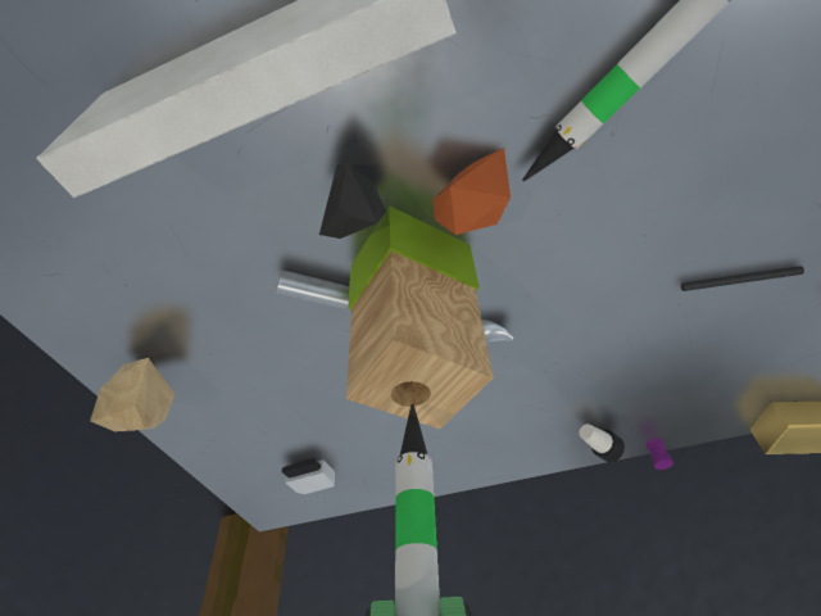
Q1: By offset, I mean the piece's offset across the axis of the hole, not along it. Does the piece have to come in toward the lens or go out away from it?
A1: in
